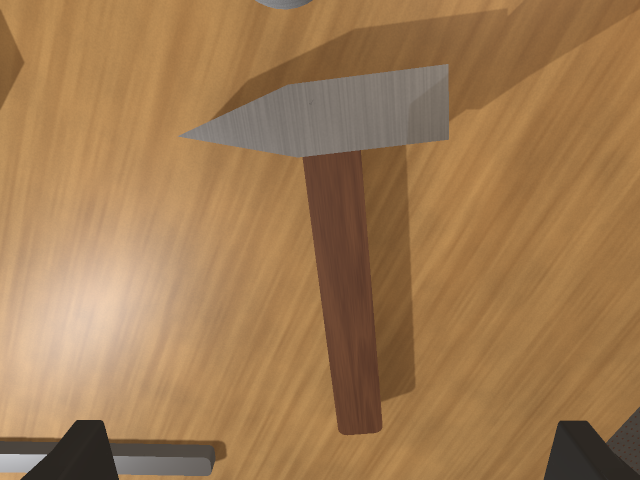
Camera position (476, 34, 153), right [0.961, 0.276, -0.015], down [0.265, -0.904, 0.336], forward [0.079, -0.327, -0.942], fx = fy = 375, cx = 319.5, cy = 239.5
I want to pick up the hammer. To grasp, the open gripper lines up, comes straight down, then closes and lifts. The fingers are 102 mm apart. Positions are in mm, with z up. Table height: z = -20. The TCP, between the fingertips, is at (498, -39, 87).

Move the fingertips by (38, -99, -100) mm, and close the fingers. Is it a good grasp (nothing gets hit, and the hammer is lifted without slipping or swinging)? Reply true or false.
false
